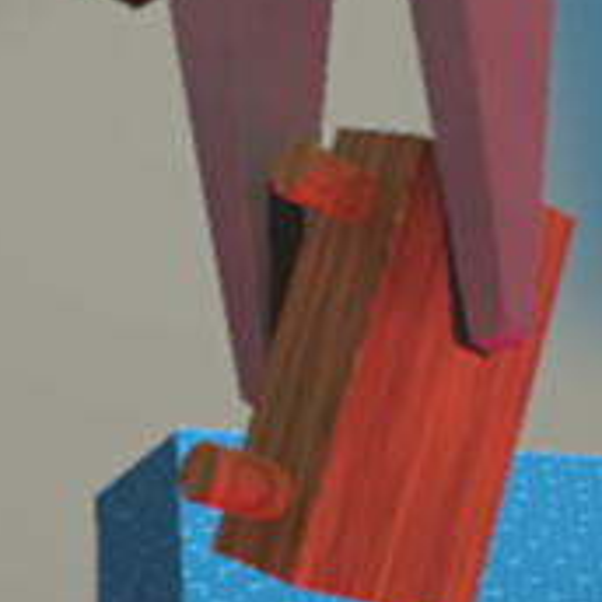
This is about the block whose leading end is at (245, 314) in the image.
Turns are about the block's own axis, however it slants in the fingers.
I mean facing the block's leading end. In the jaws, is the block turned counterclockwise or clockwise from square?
Clockwise
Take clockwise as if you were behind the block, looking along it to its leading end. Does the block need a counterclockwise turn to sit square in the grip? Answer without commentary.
No
